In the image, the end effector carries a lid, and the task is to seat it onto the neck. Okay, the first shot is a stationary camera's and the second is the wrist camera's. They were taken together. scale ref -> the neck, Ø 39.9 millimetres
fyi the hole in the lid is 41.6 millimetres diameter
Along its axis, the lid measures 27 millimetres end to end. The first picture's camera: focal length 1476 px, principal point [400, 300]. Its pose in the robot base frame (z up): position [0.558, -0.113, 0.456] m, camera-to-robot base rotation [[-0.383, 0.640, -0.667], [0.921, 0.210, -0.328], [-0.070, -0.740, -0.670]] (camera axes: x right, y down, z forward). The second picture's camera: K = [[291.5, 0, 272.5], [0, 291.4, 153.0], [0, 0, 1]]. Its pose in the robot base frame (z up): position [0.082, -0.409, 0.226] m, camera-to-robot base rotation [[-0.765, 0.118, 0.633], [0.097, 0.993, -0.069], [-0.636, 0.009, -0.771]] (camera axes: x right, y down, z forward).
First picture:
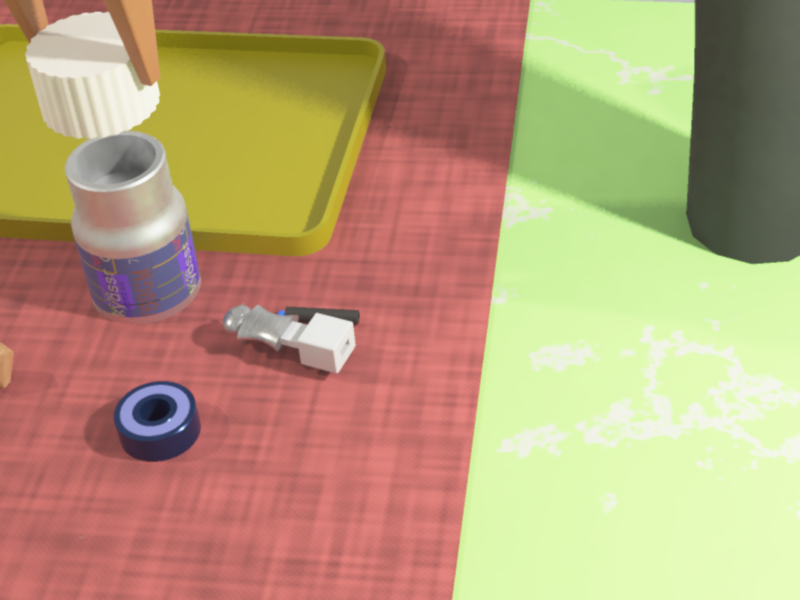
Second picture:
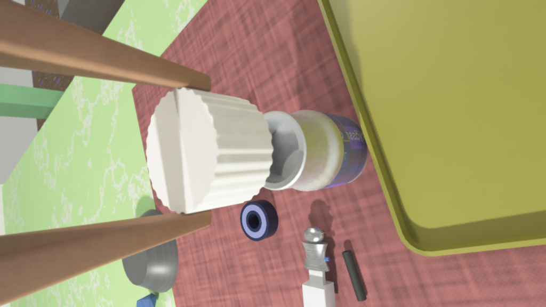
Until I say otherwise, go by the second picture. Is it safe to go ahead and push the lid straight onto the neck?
Yes. It's lined up and straight, so push it straight on.
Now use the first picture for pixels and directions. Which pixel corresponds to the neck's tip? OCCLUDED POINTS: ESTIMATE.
[114, 159]
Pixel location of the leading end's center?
[101, 103]
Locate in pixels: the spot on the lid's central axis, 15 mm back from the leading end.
[92, 71]
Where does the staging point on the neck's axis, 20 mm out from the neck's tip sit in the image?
[104, 117]
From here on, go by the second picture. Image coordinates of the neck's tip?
[271, 150]
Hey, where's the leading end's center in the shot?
[232, 150]
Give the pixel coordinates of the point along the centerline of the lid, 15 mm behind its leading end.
[204, 150]
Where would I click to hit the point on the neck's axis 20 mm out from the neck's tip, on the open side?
[243, 150]
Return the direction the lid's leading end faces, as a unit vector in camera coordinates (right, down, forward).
[0.64, -0.01, 0.77]
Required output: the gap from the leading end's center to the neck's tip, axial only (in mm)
26
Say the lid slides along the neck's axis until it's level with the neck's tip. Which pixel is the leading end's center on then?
[271, 150]
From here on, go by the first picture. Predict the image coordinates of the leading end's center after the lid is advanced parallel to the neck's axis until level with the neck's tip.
[114, 159]
